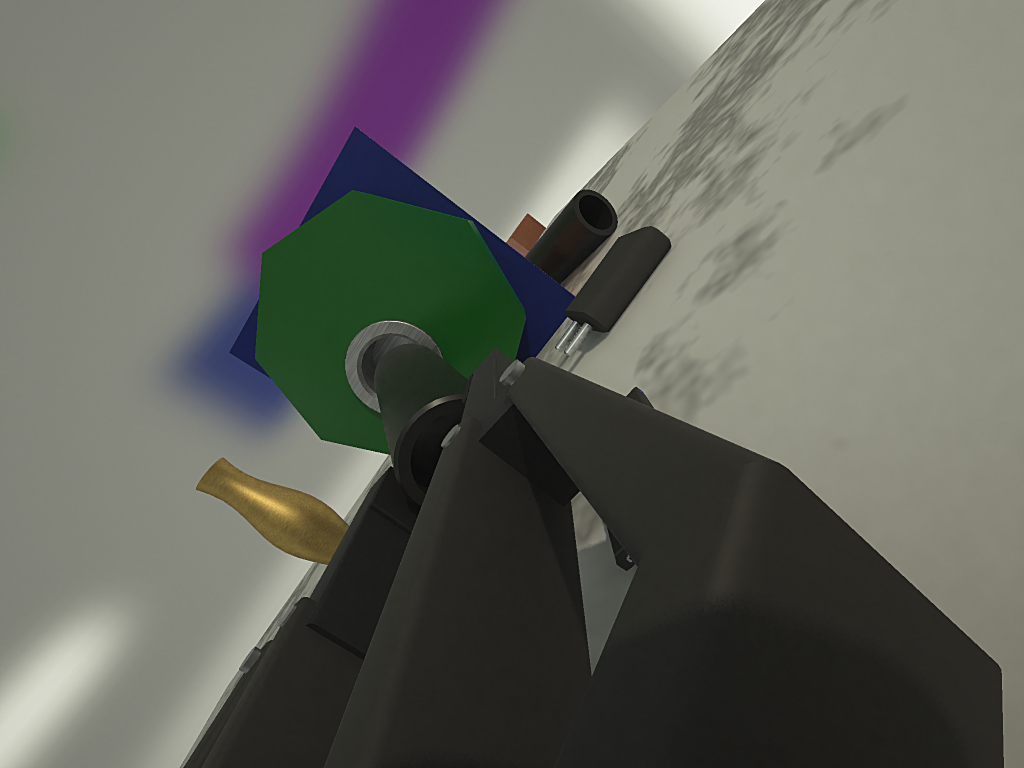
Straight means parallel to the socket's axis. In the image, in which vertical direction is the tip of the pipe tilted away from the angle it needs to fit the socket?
Down
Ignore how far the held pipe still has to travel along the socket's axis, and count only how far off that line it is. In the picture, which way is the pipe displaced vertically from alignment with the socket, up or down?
Up
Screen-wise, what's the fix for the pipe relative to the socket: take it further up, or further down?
Take it further down on the screen.
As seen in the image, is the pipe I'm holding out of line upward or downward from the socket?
upward
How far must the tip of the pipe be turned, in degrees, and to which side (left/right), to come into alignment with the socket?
19 degrees, right
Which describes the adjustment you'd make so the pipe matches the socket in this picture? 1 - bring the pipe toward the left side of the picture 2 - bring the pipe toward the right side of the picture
1
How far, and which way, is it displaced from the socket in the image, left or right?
14.0 mm right
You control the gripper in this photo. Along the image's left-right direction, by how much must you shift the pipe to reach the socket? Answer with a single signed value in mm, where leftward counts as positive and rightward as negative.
+14.0 mm
